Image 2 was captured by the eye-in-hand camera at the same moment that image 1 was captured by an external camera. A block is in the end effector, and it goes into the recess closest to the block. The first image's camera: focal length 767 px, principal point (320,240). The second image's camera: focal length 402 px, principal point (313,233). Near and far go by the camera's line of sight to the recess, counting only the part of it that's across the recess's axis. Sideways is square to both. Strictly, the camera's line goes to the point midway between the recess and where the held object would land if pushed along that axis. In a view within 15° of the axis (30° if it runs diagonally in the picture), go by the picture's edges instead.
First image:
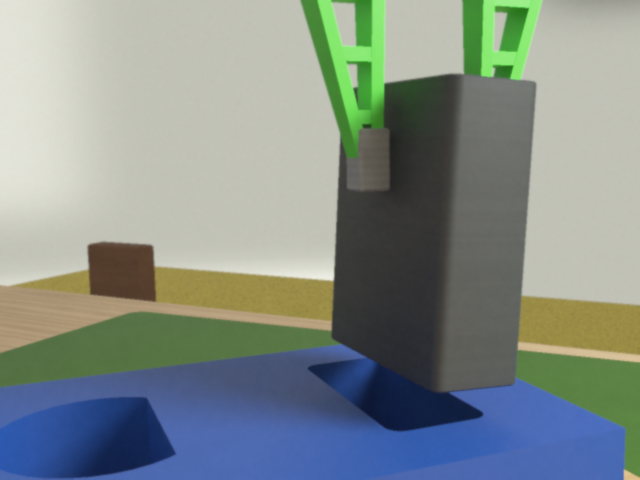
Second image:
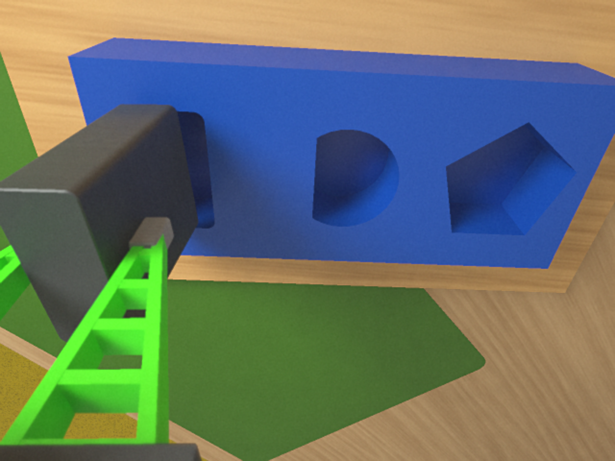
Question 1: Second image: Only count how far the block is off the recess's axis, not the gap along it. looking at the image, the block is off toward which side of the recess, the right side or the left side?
the left side

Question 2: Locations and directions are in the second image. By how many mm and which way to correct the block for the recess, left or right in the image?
7.4 mm right

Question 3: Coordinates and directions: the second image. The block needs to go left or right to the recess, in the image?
Right

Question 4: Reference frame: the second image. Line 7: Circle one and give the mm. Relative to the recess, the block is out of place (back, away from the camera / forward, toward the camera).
Forward, toward the camera, 2.3 mm

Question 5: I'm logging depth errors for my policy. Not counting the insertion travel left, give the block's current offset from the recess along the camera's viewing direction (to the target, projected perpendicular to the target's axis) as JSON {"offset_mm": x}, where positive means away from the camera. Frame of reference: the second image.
{"offset_mm": -2.3}

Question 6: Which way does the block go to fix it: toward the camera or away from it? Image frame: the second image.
Away from the camera, 2.3 mm.

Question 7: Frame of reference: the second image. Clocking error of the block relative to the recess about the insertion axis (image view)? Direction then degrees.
CCW 3 deg

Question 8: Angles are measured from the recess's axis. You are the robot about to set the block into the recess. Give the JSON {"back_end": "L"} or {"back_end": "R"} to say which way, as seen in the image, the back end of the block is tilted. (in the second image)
{"back_end": "L"}

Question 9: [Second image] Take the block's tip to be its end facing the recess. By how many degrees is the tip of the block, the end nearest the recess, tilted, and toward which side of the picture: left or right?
3° to the right
